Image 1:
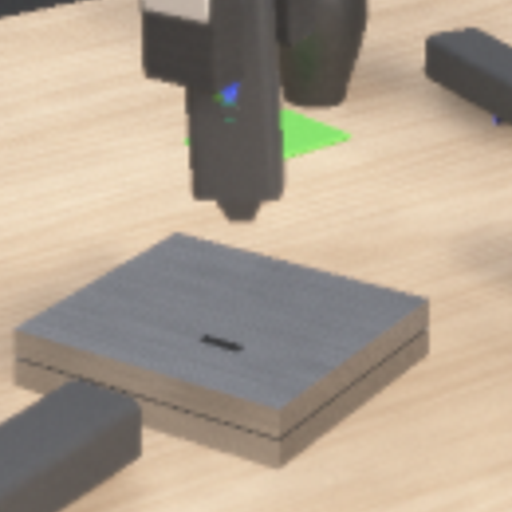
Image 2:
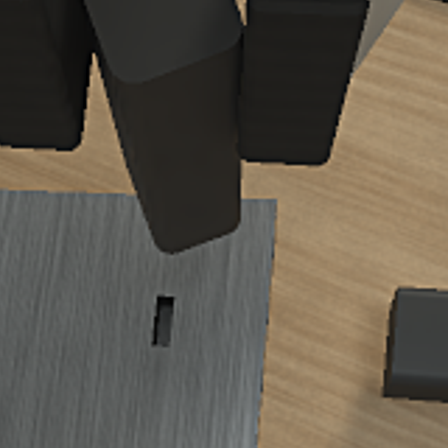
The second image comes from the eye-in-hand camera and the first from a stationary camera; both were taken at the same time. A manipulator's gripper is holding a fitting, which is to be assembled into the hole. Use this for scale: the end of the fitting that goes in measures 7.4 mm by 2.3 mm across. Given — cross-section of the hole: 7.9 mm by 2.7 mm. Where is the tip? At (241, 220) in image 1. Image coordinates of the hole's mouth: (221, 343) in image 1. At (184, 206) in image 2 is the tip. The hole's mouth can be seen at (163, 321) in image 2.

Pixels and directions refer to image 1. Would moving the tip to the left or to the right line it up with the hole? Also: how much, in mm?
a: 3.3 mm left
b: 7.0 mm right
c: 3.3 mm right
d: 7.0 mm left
a
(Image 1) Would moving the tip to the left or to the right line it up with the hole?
Left
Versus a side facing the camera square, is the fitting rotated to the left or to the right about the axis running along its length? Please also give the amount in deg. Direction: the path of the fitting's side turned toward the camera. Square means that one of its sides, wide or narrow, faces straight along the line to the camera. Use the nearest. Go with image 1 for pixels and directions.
Can't tell exactly from this view: probably between 27.0 degrees left and 14.0 degrees right. A closer look or another angle would help.
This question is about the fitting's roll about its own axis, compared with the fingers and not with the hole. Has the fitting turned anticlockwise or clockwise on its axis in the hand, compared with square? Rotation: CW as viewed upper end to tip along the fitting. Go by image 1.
Anticlockwise
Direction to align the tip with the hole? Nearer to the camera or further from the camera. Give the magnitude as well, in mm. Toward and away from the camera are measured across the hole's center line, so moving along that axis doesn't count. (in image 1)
7.8 mm further
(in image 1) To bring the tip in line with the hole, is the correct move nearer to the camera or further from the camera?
Further
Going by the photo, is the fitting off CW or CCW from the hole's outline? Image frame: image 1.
It's off 24.7° CCW.
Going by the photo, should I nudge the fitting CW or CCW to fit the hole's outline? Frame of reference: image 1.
Nudge it 24.7° CW.
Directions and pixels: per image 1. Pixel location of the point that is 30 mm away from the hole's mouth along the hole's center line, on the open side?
(221, 175)
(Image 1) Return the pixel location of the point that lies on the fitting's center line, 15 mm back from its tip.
(235, 134)
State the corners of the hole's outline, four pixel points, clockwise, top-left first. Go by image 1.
(196, 340), (205, 334), (245, 346), (237, 352)
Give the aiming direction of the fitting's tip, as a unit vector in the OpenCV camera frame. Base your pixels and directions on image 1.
[0.08, 0.98, 0.19]
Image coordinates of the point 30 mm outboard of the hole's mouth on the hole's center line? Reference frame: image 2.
(134, 240)
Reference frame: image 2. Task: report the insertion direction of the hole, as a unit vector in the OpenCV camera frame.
[0.14, 0.18, 0.97]
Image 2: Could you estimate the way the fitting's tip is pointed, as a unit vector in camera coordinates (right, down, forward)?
[0.10, 0.13, 0.99]
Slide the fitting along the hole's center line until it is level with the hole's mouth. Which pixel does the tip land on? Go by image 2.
(199, 279)
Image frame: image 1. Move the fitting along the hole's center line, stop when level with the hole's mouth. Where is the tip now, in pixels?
(240, 364)
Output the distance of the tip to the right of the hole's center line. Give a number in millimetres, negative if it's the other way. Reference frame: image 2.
7.0
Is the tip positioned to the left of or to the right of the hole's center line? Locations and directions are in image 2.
Right
